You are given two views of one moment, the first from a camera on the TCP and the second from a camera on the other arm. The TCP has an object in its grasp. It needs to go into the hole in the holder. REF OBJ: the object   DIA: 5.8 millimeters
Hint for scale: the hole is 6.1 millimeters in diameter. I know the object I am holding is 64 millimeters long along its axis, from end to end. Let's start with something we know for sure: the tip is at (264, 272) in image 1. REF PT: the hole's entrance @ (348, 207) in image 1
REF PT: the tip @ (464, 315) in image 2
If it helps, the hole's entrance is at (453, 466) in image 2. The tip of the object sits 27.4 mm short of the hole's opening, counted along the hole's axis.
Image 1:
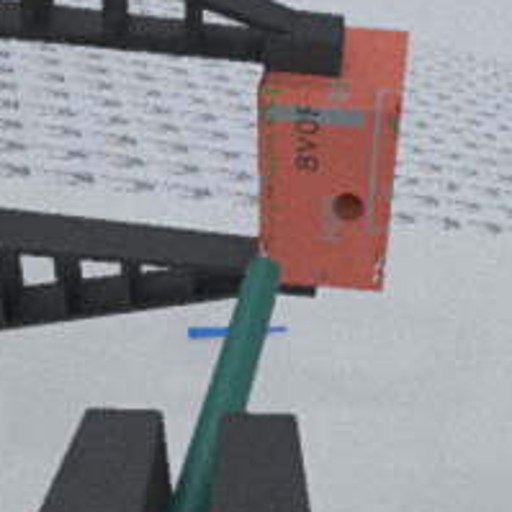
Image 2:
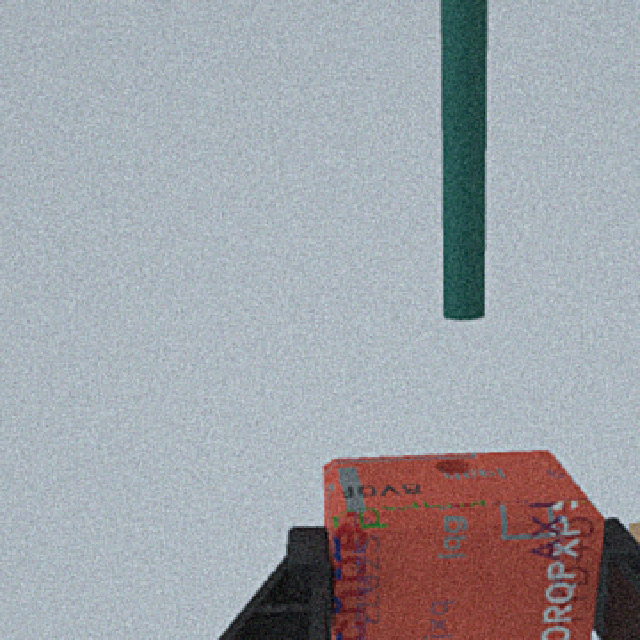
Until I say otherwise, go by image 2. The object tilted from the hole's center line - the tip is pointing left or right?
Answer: right
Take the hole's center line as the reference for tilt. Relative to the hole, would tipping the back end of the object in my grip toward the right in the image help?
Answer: Yes
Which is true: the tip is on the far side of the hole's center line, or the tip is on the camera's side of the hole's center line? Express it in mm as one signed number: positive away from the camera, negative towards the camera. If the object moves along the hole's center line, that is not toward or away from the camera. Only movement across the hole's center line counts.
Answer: -11.7
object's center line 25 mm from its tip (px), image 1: (238, 360)
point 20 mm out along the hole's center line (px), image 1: (338, 264)
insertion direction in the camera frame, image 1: [0.12, -0.68, 0.73]
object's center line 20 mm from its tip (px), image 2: (464, 164)
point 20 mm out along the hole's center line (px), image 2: (458, 346)
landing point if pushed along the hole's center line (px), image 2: (456, 496)
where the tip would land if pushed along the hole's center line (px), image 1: (287, 193)
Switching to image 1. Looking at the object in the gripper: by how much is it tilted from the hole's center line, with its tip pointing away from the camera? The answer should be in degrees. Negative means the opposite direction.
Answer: 2
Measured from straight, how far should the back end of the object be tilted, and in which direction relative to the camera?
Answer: 2°, away from the camera
